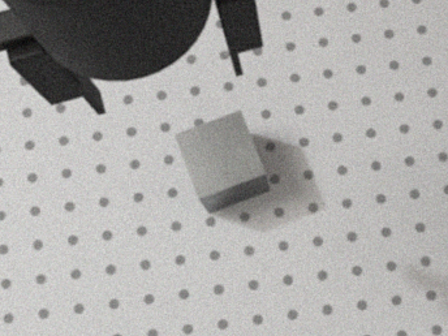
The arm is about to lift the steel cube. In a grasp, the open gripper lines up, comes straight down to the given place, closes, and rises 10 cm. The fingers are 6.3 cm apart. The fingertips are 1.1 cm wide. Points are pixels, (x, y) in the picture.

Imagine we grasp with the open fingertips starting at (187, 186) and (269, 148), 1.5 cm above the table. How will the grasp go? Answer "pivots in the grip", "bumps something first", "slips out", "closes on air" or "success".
success
